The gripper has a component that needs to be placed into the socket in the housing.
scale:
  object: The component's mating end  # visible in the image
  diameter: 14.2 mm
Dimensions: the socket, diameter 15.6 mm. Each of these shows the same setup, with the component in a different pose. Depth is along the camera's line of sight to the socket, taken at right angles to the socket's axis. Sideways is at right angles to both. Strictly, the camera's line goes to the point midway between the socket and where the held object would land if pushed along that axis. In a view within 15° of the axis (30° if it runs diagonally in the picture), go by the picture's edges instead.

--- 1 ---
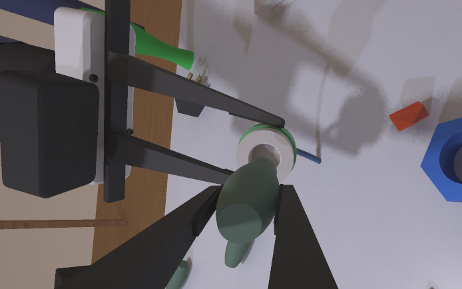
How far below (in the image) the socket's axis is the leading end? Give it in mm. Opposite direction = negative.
2.1

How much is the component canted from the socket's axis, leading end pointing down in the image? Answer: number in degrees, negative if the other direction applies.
0
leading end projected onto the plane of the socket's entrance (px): (265, 163)

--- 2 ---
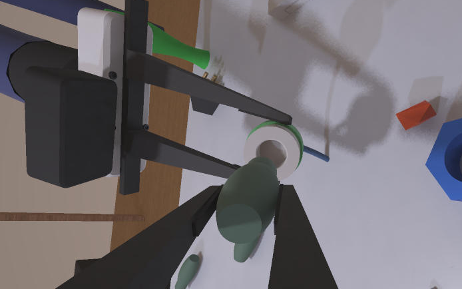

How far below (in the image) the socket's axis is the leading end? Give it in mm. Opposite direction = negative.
3.4

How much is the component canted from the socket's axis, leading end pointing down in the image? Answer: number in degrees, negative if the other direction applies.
0
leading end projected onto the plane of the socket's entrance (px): (267, 161)

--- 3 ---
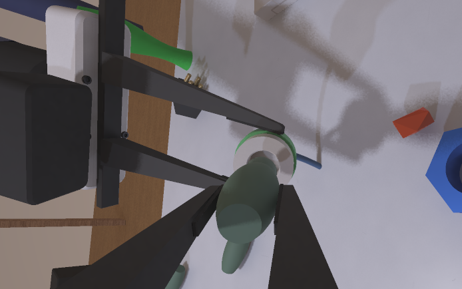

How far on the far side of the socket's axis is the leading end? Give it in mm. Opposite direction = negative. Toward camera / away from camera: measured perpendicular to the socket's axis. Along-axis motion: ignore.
0.0

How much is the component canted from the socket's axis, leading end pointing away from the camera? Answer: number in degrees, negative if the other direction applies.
0
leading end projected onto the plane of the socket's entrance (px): (263, 166)

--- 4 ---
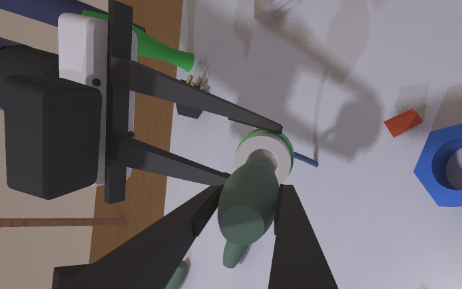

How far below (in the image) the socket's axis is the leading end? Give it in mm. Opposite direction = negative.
-1.9

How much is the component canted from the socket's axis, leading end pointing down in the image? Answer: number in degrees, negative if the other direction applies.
-1
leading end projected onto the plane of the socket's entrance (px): (263, 160)
